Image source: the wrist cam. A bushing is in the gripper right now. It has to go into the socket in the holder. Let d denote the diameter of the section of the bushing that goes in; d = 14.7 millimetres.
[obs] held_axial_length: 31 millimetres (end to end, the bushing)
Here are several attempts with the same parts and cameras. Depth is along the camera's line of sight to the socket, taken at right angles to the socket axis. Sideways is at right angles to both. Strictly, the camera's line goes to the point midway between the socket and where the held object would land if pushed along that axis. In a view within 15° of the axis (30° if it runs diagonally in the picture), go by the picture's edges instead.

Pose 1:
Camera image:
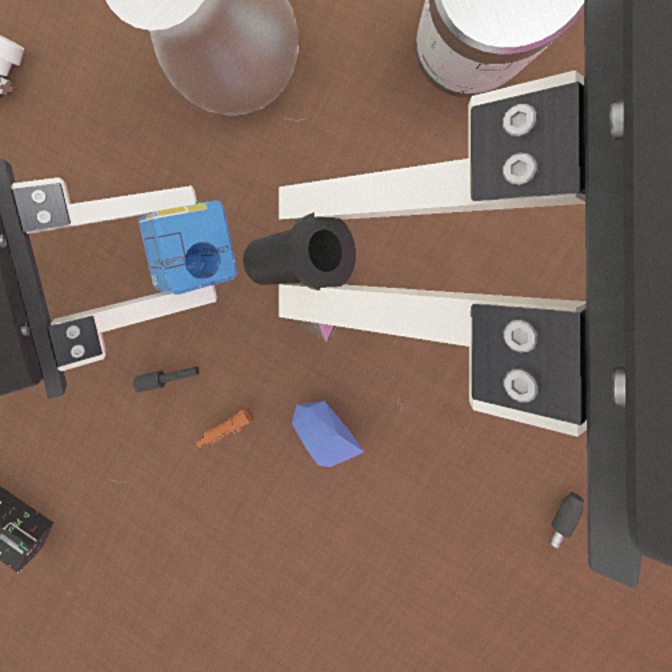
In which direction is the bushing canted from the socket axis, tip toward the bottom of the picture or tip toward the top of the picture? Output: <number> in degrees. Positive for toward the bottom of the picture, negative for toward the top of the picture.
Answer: +6
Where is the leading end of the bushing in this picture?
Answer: (264, 261)
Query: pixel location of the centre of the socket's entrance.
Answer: (203, 260)

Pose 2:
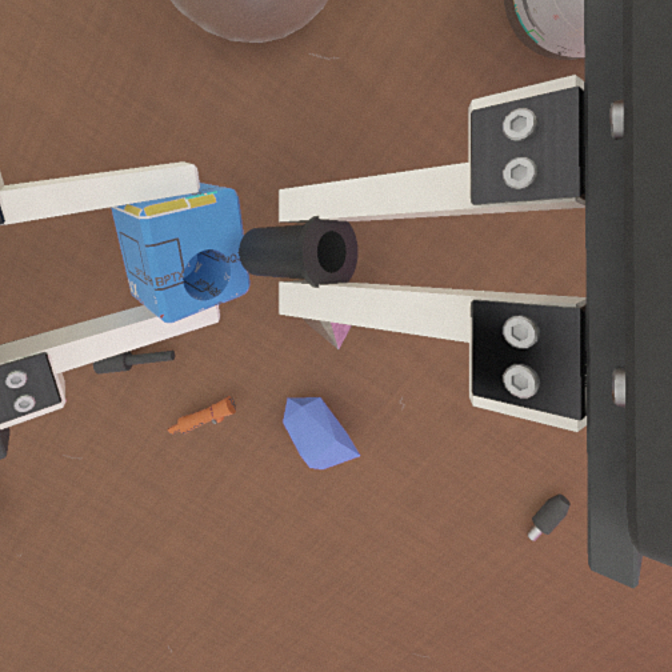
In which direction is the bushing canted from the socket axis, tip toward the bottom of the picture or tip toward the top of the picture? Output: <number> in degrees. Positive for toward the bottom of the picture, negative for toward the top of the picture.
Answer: +11
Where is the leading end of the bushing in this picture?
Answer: (259, 251)
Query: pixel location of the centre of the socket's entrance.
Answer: (207, 275)
